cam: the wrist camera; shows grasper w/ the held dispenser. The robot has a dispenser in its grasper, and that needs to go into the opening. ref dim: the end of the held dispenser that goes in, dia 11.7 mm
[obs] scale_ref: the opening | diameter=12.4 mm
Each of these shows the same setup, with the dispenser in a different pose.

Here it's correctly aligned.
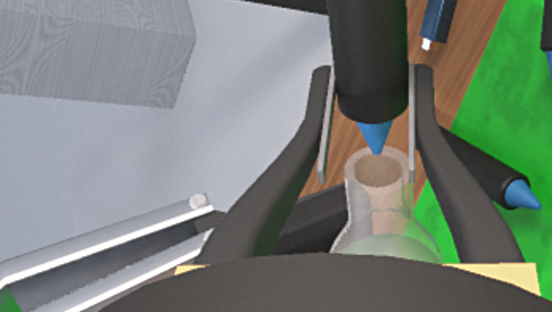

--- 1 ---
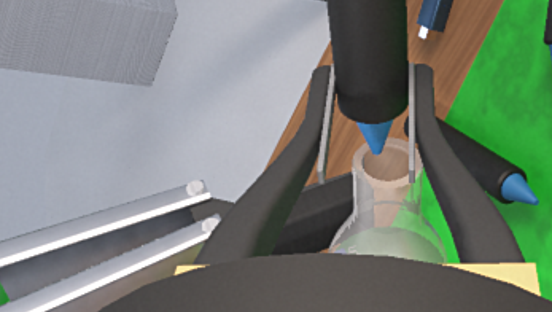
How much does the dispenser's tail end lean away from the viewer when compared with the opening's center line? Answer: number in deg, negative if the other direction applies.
1
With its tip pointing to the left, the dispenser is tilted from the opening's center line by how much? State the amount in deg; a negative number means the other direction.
-3
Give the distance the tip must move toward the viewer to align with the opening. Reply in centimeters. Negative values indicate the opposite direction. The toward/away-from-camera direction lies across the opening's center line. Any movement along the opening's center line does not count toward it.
0.33

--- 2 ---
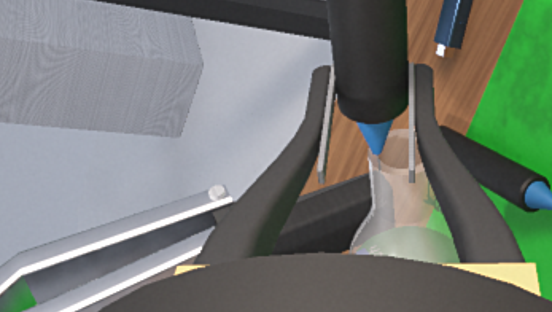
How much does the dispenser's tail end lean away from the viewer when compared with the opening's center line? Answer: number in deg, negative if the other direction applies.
-2
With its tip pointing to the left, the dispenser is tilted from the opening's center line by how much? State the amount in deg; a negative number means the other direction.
1
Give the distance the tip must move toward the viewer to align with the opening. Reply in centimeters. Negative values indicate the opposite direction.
0.03

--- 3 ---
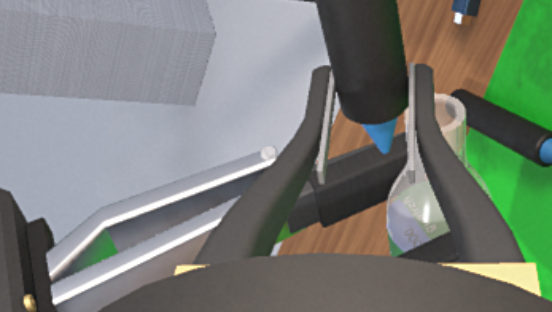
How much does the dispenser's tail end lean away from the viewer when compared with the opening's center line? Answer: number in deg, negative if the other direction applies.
-1
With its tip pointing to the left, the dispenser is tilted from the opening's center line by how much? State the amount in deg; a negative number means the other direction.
-3
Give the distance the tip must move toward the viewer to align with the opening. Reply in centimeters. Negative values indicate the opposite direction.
-2.44

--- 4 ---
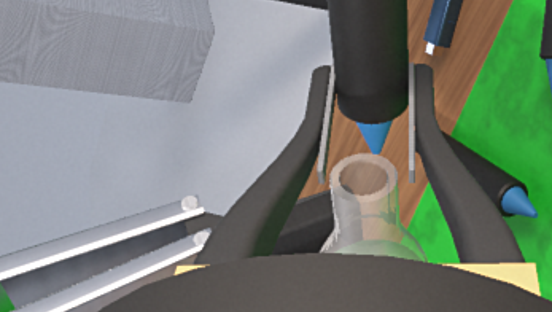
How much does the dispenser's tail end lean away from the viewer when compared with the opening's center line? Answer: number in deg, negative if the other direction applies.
0
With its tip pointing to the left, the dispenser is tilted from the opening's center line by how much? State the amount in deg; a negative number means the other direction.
0
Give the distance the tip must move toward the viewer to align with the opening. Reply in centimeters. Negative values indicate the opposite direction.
0.01

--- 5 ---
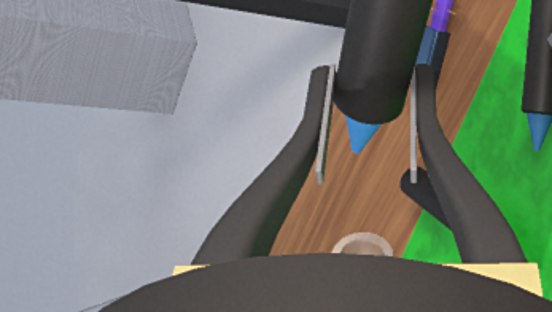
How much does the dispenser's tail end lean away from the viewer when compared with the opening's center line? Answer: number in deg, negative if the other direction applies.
-2
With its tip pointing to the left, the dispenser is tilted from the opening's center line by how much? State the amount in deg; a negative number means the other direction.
13
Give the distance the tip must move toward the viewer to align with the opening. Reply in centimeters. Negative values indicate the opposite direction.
0.26

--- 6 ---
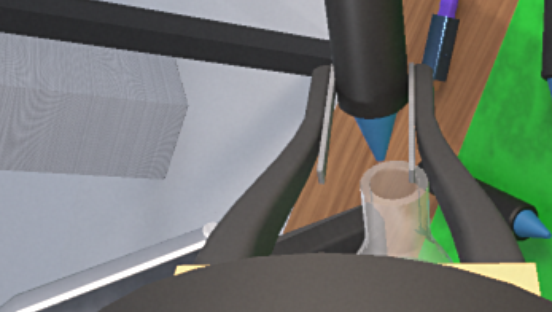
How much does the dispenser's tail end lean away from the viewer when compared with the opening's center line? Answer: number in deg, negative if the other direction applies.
6
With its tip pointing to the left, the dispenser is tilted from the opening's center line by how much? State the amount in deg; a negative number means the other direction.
-1
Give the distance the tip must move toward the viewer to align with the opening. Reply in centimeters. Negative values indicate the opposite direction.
-0.32
